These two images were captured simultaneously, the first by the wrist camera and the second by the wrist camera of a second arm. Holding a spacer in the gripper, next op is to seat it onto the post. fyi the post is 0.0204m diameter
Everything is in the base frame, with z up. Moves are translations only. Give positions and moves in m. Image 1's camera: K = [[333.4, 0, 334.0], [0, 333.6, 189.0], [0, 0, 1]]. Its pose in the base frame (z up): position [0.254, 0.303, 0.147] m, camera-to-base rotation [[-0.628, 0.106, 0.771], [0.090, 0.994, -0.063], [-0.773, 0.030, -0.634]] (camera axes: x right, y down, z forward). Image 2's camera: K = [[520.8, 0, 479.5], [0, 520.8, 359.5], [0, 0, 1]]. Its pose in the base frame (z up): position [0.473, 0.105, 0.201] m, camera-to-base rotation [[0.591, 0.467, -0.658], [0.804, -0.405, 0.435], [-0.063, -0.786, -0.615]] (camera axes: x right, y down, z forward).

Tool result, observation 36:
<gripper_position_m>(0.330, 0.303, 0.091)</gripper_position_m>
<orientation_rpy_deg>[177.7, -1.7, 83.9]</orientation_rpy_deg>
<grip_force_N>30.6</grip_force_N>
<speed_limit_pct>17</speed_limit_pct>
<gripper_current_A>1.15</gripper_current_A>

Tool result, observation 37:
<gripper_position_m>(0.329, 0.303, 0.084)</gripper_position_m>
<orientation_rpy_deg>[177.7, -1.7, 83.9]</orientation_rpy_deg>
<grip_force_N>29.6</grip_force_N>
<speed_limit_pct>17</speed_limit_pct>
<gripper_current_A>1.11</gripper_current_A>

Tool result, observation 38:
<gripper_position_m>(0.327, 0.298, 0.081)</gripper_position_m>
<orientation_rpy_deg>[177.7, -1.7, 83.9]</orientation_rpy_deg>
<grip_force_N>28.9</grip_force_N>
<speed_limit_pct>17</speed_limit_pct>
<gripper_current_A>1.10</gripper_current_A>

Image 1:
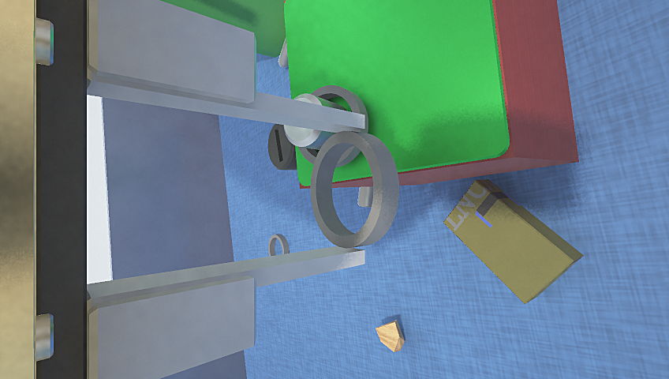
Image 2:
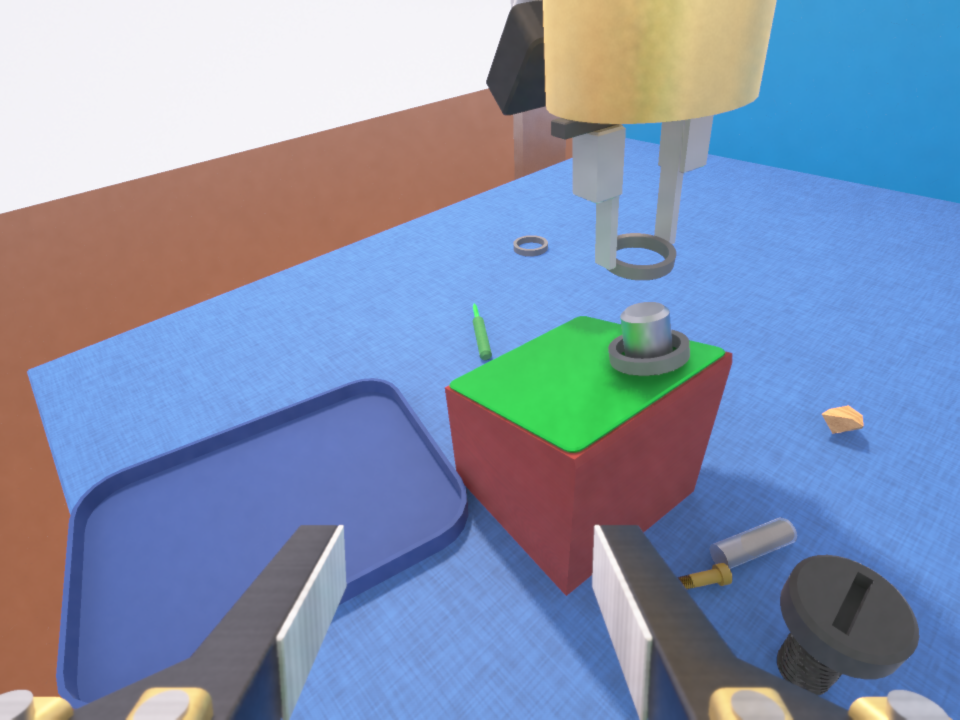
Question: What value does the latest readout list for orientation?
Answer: [177.7, -1.7, 83.9]

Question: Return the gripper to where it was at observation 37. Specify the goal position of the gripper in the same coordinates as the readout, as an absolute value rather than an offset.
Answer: (0.329, 0.303, 0.084)

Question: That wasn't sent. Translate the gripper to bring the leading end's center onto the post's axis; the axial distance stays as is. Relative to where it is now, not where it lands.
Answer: (0.027, -0.030, 0.008)
